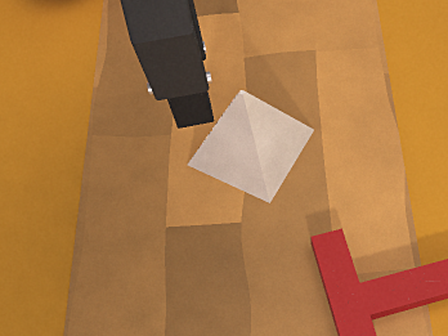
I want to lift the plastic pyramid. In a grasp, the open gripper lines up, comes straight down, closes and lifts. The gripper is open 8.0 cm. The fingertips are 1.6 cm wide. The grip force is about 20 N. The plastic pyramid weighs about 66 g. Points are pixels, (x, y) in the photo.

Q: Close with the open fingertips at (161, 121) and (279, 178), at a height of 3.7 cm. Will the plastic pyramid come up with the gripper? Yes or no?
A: No
